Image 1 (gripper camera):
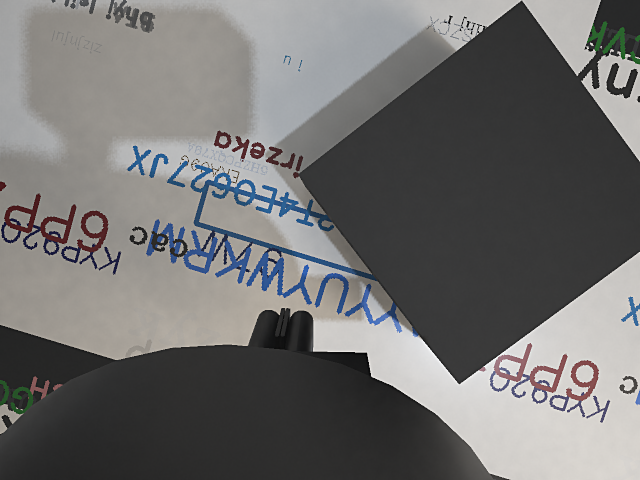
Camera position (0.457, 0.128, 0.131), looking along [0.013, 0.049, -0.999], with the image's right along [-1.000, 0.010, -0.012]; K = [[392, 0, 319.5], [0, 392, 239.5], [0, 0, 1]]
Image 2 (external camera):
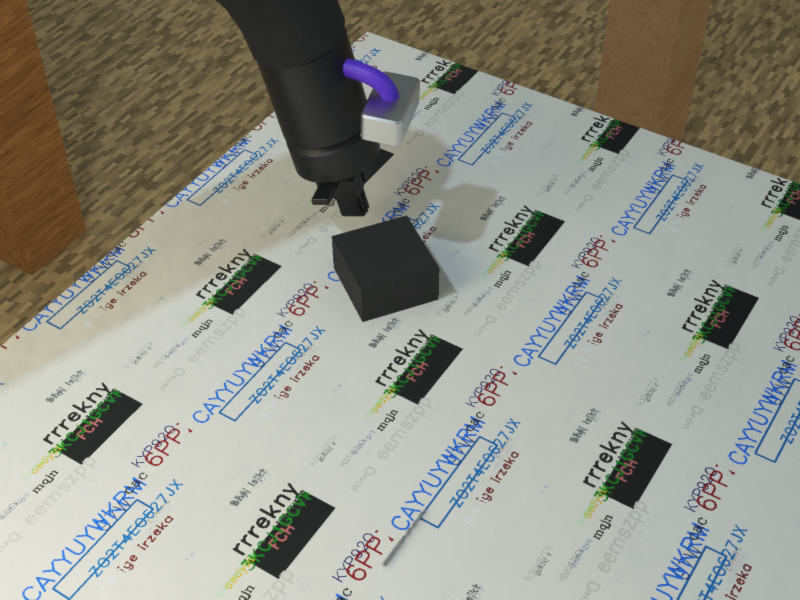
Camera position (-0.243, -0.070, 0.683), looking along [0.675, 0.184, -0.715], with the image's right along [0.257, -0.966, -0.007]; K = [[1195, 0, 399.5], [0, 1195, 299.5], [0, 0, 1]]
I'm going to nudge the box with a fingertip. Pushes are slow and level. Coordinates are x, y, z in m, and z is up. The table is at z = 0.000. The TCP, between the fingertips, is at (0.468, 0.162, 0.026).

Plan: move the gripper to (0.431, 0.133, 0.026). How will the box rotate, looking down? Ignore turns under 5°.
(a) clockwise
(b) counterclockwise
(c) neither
c

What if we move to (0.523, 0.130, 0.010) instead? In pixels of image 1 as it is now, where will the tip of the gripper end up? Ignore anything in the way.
(113, 228)

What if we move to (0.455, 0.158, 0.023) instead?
(336, 327)

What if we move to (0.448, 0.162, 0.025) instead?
(360, 344)

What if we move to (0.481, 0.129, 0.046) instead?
(218, 225)

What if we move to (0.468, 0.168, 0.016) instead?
(289, 354)
